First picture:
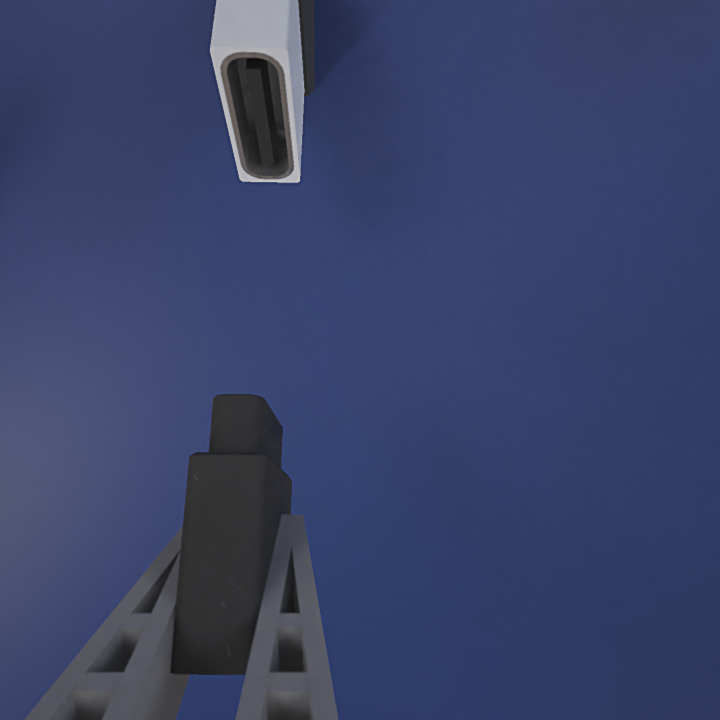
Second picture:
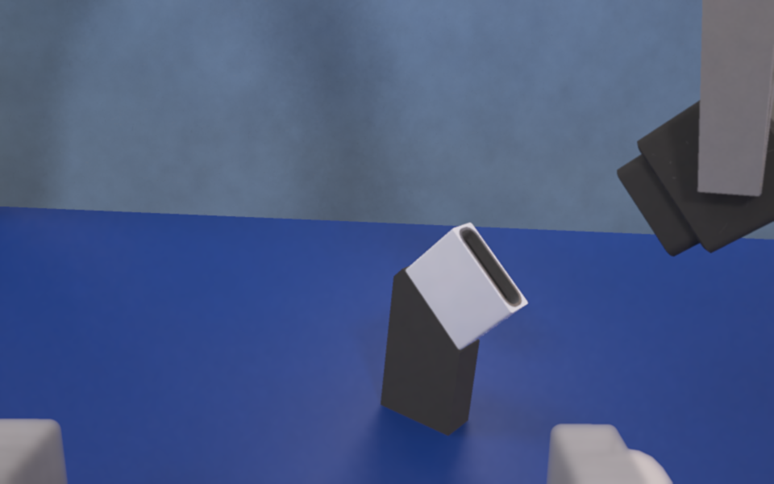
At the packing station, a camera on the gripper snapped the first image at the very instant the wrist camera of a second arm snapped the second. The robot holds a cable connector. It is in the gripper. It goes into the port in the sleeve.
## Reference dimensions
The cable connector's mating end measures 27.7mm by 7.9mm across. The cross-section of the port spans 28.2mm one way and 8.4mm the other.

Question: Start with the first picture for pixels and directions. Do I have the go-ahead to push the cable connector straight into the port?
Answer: Not yet. Swing the cable connector's tail end 5.5° to the near side, pivoting on its leading end. Move the cable connector 2 mm left and 14 mm to the near side. Then guide it straight in.
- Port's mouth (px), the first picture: (260, 123)
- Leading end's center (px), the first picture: (251, 413)
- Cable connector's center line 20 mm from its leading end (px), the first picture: (244, 537)
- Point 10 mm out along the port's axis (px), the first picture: (257, 168)
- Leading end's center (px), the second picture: (646, 212)
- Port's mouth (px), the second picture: (490, 266)
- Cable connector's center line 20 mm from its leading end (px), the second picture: (714, 172)
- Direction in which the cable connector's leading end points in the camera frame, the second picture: [-0.65, 0.48, 0.59]
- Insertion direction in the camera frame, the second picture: [-0.60, 0.56, 0.57]
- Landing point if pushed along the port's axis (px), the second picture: (517, 304)
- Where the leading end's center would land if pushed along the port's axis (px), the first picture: (268, 177)
